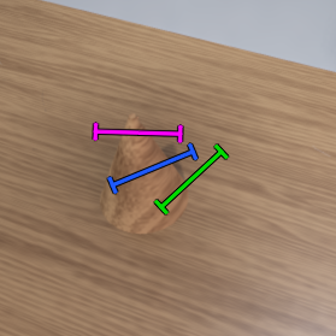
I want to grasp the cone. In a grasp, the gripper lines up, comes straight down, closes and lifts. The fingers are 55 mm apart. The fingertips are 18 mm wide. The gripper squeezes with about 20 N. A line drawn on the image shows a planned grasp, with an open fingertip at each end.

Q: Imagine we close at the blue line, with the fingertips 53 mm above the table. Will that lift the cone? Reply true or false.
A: false
